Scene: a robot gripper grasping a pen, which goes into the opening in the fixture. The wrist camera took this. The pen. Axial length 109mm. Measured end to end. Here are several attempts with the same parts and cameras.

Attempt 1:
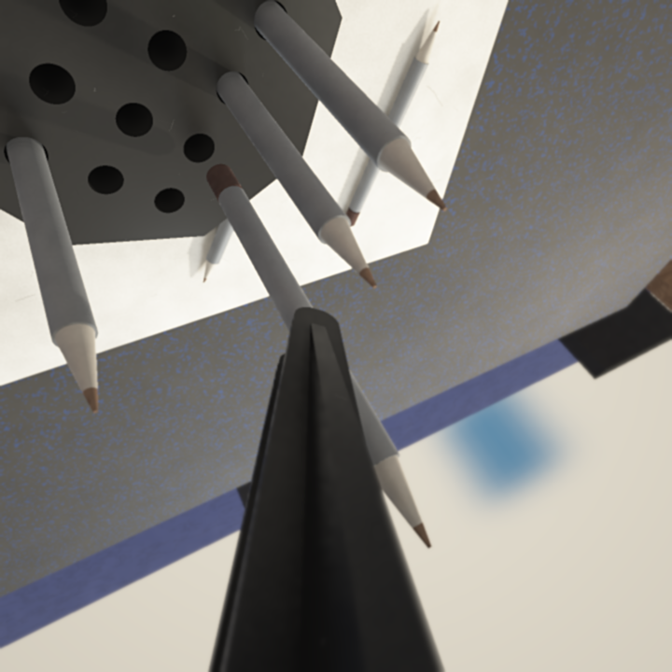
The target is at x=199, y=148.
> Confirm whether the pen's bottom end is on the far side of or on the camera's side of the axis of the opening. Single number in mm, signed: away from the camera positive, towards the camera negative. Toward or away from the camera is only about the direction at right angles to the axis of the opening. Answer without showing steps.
5.0

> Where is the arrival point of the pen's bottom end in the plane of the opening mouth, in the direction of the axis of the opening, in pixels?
x=210, y=160

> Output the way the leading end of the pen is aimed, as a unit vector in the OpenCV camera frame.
[-0.46, -0.76, 0.46]

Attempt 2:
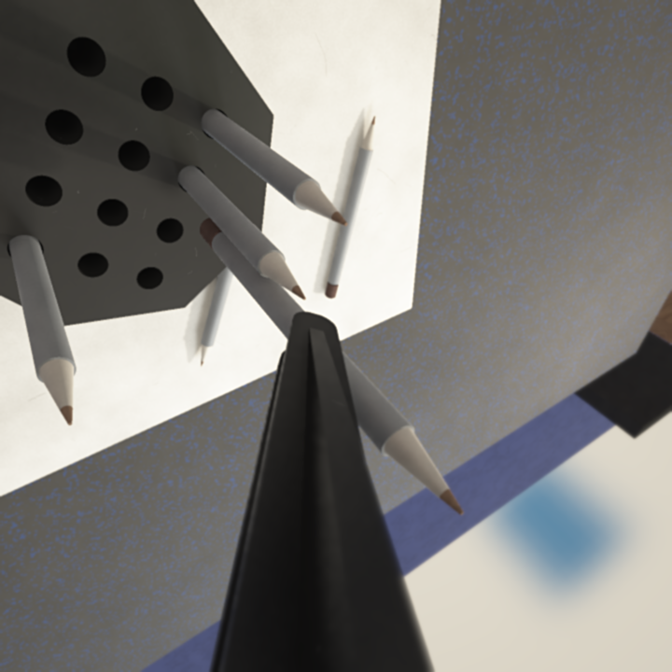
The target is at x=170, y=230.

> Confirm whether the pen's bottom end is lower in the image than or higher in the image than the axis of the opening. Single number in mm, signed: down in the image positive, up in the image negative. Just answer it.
-7.4

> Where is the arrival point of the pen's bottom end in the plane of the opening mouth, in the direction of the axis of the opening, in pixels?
x=190, y=203

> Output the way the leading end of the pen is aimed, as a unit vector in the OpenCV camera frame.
[-0.53, -0.56, 0.63]
